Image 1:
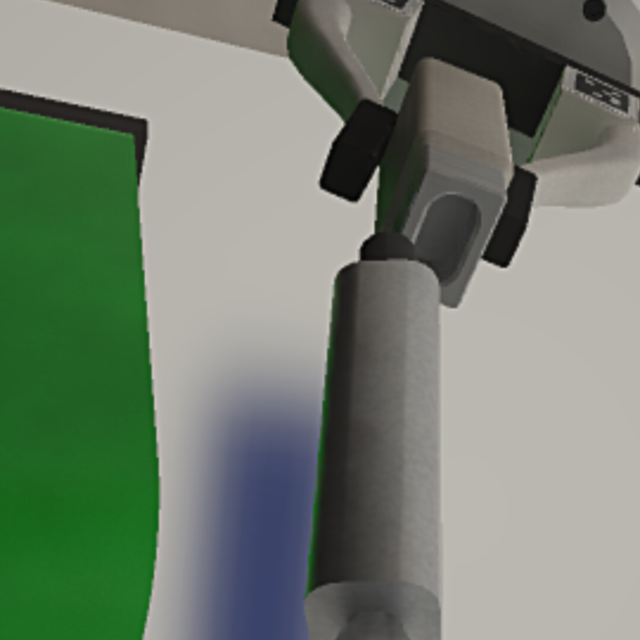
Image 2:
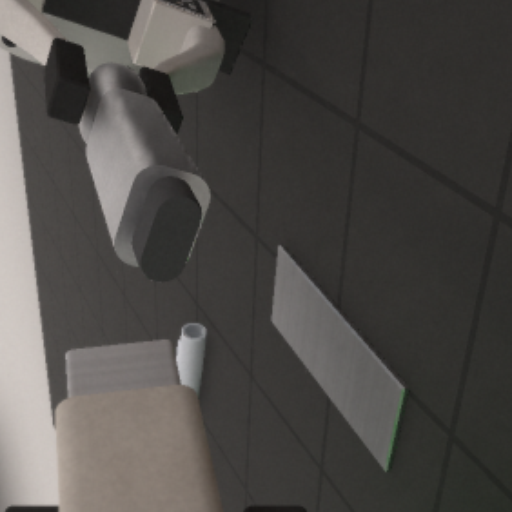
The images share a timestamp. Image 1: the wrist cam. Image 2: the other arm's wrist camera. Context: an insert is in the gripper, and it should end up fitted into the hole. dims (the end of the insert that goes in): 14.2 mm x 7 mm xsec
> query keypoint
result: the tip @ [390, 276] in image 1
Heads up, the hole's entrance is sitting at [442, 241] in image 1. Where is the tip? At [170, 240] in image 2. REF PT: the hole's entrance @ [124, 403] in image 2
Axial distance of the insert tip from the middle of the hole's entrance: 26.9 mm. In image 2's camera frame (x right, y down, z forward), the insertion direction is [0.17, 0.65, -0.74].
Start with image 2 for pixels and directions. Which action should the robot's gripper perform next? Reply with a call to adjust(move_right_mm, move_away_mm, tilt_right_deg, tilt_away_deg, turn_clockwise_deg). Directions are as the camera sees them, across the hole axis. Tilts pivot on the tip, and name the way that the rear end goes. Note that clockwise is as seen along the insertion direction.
adjust(-9.9, 4.8, 4, -9, 22)
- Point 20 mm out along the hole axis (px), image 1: [444, 310]
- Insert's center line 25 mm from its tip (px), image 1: [384, 422]
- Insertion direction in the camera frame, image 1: [-0.02, -0.63, 0.77]
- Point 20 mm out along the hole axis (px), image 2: [112, 306]
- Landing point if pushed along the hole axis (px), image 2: [199, 360]
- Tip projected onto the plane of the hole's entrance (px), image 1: [394, 185]
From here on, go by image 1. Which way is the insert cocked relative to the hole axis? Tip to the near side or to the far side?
Near side
